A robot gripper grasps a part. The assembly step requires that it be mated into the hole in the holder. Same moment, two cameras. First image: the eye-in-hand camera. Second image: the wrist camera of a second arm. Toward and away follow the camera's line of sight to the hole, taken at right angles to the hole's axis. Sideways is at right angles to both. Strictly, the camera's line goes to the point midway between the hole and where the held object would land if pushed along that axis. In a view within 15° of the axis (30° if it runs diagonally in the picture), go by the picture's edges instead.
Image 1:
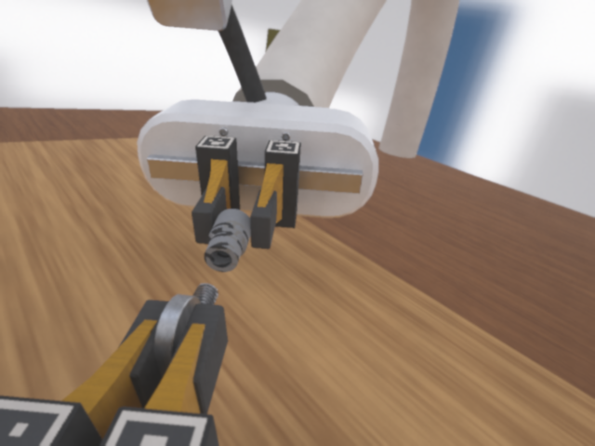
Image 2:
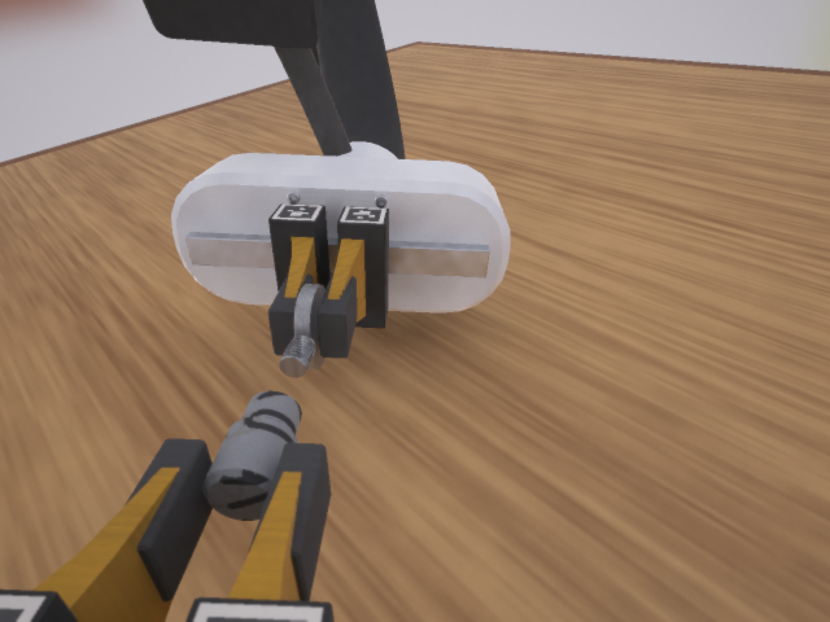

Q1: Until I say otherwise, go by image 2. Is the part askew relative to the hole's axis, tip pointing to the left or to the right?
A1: Left

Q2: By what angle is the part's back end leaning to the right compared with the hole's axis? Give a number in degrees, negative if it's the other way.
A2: +4
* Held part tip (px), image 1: (208, 291)
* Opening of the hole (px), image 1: (220, 259)
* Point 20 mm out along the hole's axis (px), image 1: (205, 297)
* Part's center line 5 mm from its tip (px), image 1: (202, 301)
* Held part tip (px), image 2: (292, 367)
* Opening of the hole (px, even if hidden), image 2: (275, 410)
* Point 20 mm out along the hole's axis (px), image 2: (294, 361)
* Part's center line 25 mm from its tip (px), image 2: (316, 319)
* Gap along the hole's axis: 0.017 m
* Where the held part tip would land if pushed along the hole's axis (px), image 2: (275, 410)
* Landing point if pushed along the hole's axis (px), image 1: (220, 259)
